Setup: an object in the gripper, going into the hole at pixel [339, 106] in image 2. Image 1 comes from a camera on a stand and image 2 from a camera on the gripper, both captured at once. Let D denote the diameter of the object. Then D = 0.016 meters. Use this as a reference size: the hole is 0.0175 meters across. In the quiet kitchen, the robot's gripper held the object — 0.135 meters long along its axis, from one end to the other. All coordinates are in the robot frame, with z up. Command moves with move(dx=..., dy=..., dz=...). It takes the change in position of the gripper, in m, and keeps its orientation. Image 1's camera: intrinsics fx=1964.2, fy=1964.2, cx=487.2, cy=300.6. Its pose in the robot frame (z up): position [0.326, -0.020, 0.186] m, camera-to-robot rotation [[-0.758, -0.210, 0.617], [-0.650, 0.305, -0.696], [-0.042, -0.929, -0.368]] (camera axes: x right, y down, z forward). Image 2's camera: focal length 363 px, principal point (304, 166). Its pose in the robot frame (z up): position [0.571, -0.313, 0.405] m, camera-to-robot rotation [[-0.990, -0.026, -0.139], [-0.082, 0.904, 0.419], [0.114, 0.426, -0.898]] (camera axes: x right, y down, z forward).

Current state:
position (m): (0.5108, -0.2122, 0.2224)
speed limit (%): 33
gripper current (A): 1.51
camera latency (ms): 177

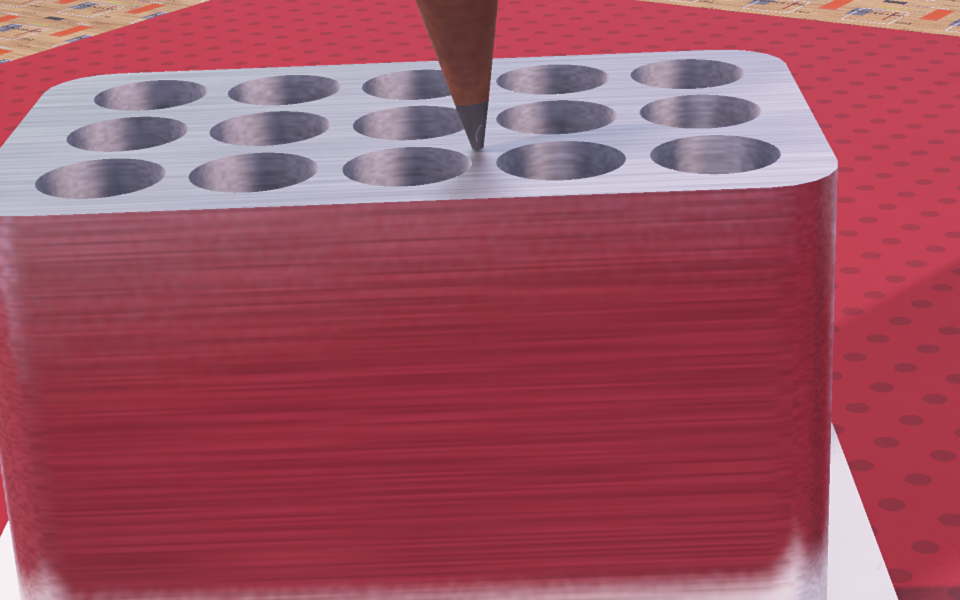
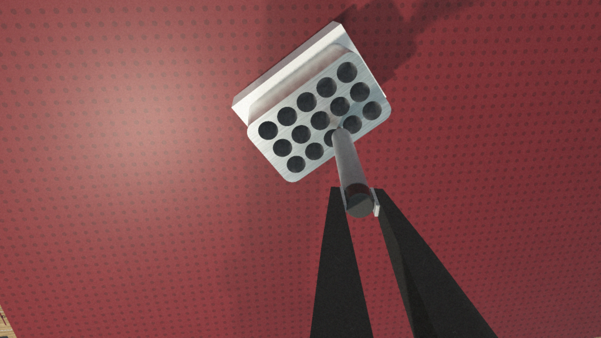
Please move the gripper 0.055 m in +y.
move(dx=0.0000, dy=0.0550, dz=0.0000)
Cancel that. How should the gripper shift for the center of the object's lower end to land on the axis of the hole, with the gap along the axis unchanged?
move(dx=0.0009, dy=-0.0184, dz=0.0000)
